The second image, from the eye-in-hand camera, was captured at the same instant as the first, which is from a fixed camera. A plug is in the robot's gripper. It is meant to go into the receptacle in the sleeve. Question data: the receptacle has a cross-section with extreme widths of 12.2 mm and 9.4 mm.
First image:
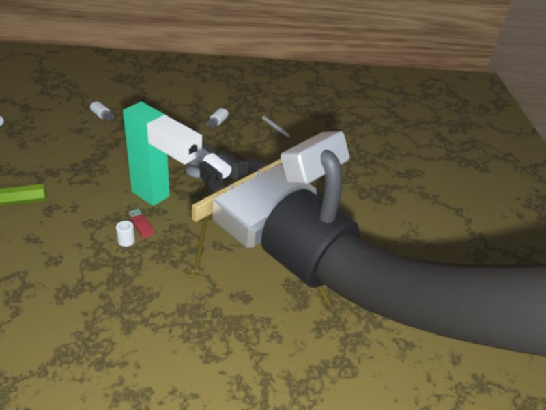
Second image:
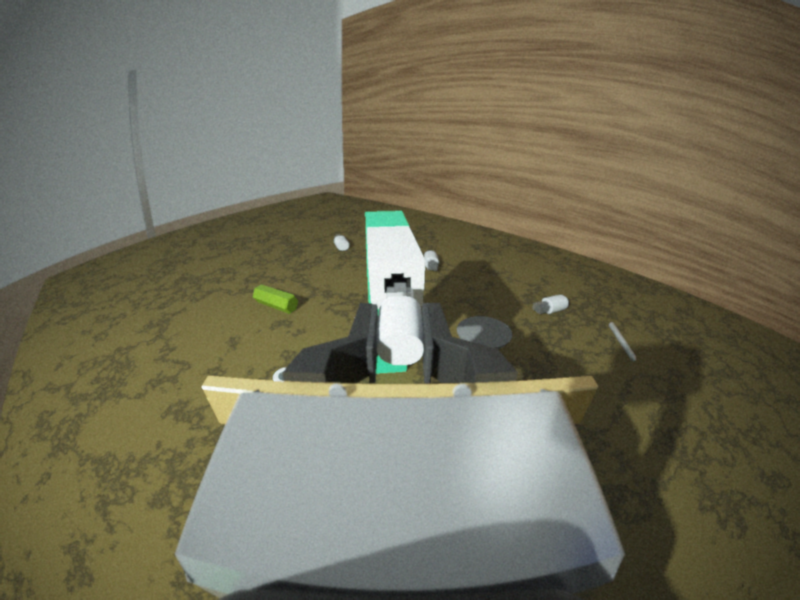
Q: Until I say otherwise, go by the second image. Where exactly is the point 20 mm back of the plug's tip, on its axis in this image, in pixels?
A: [400, 317]
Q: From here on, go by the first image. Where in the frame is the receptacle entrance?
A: [193, 149]
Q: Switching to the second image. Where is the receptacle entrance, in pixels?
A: [397, 285]
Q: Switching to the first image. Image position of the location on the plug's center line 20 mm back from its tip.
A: [211, 162]
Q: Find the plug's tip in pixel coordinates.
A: [199, 153]
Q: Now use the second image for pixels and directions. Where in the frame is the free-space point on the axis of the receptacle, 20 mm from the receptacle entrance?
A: [402, 305]
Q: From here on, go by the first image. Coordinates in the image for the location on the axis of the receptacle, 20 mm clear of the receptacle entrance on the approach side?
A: [207, 157]
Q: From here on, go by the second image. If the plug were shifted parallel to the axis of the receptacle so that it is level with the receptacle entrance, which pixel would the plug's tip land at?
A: [397, 284]
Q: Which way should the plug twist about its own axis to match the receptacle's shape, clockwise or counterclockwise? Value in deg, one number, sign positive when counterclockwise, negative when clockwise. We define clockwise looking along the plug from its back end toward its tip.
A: 0
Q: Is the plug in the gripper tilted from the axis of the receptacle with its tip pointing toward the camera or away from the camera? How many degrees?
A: 0°
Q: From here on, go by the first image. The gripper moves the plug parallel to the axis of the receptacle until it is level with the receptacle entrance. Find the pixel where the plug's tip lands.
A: [193, 149]
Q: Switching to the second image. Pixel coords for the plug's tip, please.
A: [399, 293]
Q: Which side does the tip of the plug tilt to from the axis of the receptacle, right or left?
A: Right
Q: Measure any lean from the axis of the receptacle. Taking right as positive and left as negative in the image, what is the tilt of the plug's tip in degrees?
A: 7°
